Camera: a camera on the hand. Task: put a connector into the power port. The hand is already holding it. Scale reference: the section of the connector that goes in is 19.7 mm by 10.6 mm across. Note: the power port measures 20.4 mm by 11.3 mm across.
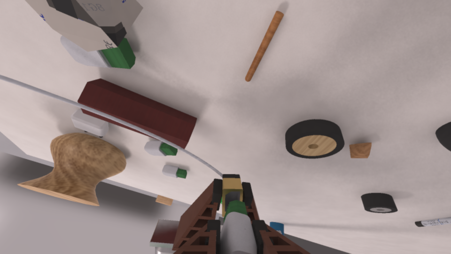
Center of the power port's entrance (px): (232, 203)
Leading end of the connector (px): (233, 211)
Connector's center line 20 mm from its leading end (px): (235, 233)
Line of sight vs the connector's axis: 37 deg
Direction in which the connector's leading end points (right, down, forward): [-0.03, -0.16, 0.99]
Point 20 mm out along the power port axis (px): (234, 223)
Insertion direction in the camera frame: [-0.02, -0.20, 0.98]
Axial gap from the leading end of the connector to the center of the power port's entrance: 6.5 mm
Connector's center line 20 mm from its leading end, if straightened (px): (235, 235)
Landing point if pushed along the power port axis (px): (232, 205)

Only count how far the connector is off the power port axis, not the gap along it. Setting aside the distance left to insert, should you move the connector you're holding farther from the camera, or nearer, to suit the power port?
Nearer

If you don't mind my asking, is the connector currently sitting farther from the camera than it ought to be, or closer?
farther

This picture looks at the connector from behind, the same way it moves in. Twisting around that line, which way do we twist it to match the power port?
Counterclockwise.

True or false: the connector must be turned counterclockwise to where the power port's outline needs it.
True

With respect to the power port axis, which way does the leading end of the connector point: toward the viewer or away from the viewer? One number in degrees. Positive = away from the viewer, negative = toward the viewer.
3

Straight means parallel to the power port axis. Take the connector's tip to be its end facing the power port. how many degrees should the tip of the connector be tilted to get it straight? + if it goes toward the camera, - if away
+3°

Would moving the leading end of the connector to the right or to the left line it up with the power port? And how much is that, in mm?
0.1 mm left
